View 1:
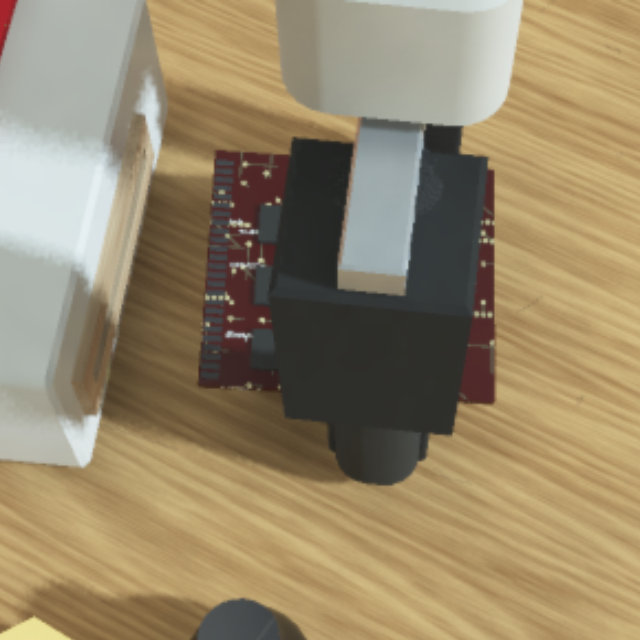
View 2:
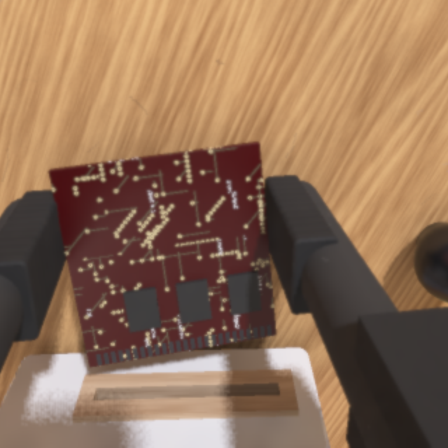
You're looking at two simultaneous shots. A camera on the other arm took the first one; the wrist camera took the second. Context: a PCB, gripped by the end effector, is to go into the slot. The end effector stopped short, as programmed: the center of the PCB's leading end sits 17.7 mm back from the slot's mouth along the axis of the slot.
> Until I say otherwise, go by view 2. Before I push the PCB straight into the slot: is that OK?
Not yet. Tilt the PCB's tail end 4.7 deg right and 6.1 deg to the near side, pivoting on its leading end. Twist it 5.5 deg clockwise, as seen from its tail end. Shift the PCB 1.2 mm to the far side. Then slide it straight in.
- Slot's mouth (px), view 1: (121, 261)
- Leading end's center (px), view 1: (206, 265)
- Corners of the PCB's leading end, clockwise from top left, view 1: (215, 152), (215, 157), (198, 384), (197, 380)
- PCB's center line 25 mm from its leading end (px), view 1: (330, 273)
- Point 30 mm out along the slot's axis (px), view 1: (267, 274)
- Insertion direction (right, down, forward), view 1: [-0.99, -0.10, 0.06]
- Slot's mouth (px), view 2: (187, 391)
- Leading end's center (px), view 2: (184, 349)
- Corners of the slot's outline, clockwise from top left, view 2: (96, 387), (278, 382), (280, 395), (92, 400)
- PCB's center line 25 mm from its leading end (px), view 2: (173, 272)
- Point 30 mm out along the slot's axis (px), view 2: (183, 312)
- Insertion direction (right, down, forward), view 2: [0.01, 0.94, 0.33]
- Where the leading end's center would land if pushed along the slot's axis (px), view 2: (187, 395)
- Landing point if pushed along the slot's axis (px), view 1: (120, 257)
